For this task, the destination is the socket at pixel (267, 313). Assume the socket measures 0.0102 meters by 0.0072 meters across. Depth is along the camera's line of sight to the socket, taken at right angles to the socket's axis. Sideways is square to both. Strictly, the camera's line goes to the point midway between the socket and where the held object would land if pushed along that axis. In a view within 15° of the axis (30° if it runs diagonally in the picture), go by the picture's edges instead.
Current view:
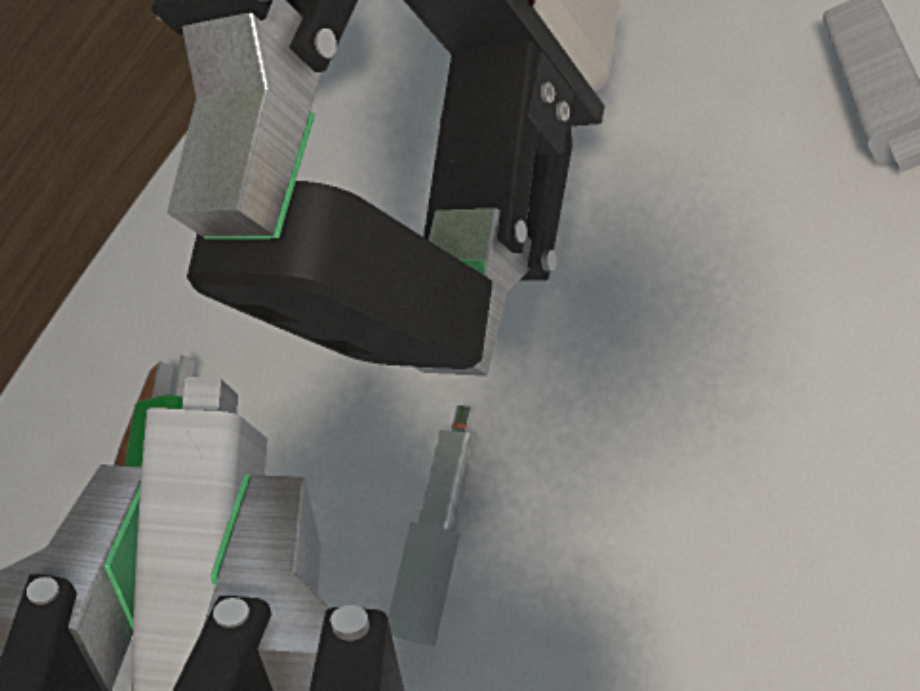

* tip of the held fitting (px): (212, 385)
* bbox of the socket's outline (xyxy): [231, 303, 302, 322]
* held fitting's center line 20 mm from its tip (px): (202, 510)
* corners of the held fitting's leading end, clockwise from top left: (186, 376), (220, 378), (237, 393), (204, 392)
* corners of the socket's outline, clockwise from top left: (231, 303), (263, 305), (302, 322), (271, 321)
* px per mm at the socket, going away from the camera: 1.1
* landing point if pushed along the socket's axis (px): (230, 299)
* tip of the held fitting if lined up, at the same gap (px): (251, 397)

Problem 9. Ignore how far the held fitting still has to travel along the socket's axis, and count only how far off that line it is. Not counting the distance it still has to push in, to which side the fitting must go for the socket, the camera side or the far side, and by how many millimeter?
To the far side, 4.7 mm.

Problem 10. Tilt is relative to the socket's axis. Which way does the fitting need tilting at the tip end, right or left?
Right

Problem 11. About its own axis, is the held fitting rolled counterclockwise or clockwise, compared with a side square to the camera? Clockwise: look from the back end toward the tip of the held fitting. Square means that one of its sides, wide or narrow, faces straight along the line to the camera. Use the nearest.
counterclockwise

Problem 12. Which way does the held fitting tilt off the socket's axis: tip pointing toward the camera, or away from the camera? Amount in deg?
9 degrees away

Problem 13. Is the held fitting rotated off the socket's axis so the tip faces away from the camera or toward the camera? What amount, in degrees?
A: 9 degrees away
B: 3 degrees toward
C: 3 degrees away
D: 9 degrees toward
A

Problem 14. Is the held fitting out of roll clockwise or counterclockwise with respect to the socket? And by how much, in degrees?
24 degrees clockwise

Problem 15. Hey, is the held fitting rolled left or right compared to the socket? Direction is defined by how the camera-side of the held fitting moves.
right

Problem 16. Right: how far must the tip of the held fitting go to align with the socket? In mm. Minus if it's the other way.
6.5

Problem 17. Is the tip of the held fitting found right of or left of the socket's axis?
left
